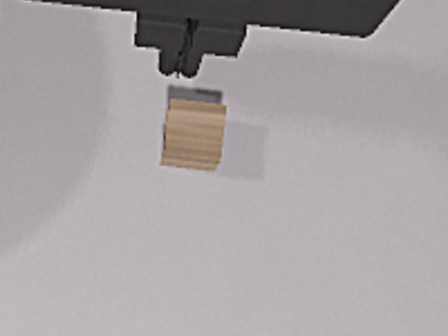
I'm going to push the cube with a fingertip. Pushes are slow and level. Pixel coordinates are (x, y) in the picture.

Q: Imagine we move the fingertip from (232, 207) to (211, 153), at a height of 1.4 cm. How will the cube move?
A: It slides, and turns counterclockwise by about 30° (seen from above).
